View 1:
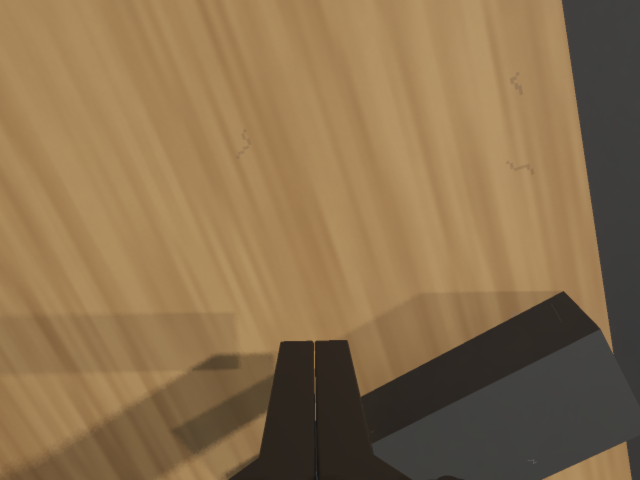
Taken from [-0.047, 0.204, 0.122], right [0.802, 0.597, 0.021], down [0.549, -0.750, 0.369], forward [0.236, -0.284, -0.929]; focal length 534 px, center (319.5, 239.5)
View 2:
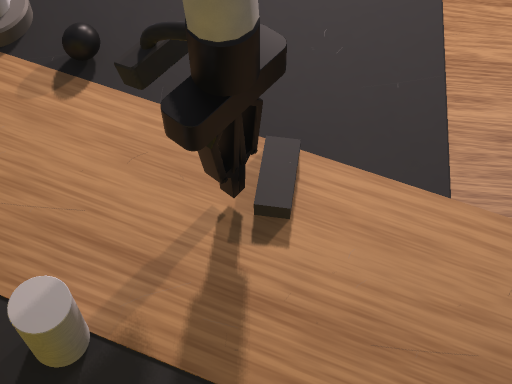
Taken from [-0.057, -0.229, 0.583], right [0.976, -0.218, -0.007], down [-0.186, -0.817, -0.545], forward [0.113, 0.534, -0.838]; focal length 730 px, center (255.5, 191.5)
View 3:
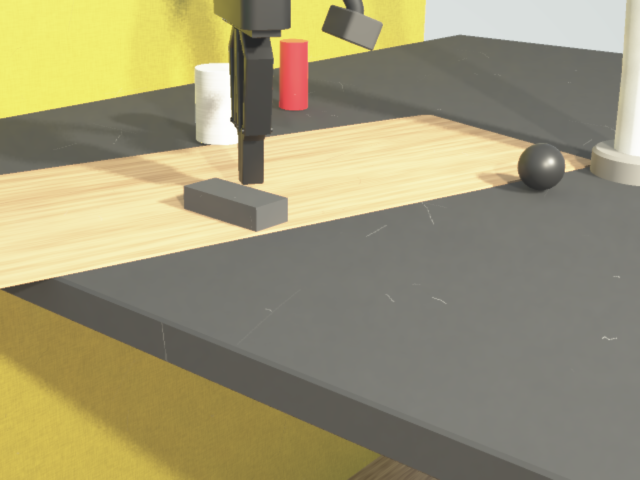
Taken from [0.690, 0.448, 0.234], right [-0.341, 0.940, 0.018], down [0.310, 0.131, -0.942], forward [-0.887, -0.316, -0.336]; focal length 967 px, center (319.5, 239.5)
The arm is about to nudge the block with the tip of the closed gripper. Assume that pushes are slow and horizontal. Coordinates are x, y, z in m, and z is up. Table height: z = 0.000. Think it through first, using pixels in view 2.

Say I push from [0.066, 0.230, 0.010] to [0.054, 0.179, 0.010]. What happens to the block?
Center of mass: [277, 176]
Path: [279, 108] to [278, 149]
Looking along the push, its line passes 0.001 m left of the center of mass.
That leaves almost no lever to turn it.
Answer: It slides along with almost no turn.
